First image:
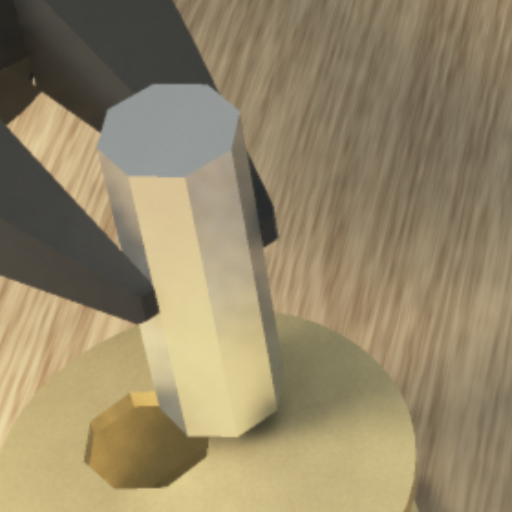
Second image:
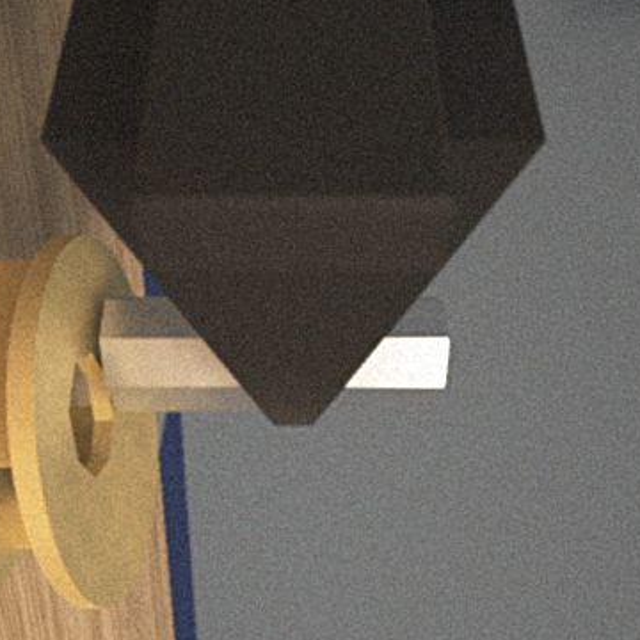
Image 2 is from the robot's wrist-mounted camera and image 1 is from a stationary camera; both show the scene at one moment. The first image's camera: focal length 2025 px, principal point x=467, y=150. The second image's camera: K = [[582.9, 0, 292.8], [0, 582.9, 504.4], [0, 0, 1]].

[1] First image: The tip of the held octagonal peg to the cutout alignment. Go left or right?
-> Left
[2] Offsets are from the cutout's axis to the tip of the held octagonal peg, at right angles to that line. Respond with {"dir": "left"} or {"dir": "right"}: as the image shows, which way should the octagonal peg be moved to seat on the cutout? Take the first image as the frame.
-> {"dir": "left"}
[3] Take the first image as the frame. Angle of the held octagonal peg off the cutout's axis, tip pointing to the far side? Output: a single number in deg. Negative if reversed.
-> 0.7
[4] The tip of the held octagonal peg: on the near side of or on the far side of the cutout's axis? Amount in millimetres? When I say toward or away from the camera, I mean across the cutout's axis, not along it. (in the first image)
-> 6 mm to the far side
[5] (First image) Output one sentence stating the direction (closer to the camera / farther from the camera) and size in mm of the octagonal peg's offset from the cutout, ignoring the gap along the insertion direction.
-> The octagonal peg is 6 mm farther from the camera.
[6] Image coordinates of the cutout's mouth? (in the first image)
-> x=148, y=438
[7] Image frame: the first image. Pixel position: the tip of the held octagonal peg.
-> x=222, y=389
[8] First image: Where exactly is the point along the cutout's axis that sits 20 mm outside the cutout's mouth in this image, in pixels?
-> x=132, y=378
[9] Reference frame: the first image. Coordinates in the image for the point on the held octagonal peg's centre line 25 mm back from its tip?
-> x=206, y=312
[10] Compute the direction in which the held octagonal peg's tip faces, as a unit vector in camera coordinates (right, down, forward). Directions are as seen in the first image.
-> [0.05, 0.72, 0.69]
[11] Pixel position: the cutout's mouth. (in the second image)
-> x=93, y=416
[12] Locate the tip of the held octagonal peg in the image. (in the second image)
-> x=118, y=354
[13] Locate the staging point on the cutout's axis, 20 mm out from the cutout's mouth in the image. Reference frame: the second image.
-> x=179, y=415
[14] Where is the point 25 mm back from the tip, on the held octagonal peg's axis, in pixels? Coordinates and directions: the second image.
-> x=219, y=354
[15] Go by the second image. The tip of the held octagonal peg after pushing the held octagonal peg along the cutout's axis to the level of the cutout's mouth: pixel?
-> x=105, y=354
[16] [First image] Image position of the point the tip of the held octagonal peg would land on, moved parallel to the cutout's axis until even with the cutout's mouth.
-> x=224, y=398
